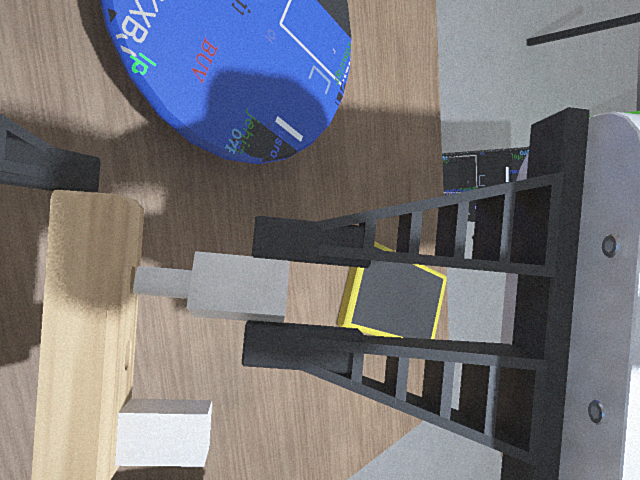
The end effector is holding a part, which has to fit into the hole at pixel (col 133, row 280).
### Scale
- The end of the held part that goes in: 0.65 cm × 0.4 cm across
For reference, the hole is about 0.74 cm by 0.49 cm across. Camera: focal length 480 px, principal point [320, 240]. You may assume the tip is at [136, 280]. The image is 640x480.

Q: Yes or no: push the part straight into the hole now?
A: No. Twist the part 18° counterclockwise, as seen from its back end. Move the part 14 mm to the far side. Then push it straight in.
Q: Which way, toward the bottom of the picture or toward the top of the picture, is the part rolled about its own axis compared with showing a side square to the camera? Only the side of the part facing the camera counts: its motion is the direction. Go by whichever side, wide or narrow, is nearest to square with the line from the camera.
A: up
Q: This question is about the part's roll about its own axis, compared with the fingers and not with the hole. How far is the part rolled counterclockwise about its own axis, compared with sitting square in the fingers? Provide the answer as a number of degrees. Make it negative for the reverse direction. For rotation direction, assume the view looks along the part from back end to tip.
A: -18
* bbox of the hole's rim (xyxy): [130, 265, 136, 294]
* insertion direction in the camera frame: [-0.99, -0.06, -0.12]
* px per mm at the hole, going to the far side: 1.0
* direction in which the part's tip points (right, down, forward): [-0.99, -0.09, -0.09]
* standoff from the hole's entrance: 4 mm
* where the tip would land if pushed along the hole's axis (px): [116, 279]
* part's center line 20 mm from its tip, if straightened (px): [226, 284]
